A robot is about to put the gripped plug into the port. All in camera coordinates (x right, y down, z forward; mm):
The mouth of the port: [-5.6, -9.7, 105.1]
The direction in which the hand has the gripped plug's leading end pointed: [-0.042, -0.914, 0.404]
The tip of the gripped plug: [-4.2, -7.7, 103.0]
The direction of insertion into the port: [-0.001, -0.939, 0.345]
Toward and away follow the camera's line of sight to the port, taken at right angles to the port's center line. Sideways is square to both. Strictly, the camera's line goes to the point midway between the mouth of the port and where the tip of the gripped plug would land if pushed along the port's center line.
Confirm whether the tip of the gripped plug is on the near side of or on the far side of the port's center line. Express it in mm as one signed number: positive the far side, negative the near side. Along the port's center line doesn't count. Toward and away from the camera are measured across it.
-1
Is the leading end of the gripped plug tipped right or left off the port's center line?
Left
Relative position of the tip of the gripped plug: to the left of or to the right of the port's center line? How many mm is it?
1 mm right
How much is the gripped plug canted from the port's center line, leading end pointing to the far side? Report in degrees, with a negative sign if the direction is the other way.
4
